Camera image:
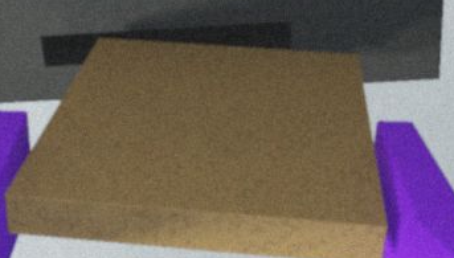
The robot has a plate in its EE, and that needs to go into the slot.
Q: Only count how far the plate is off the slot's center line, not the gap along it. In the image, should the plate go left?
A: Yes
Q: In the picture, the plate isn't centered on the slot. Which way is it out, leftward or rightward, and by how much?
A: Rightward, 13.0 mm
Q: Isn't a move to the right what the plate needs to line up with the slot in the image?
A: No
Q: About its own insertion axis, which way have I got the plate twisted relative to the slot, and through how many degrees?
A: Clockwise, through 5 degrees.
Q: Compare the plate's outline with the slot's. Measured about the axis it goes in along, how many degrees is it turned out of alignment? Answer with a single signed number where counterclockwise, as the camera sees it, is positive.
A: -5 degrees
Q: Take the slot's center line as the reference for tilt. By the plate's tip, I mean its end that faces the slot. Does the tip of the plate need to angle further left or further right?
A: Further left
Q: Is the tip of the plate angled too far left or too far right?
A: Too far right
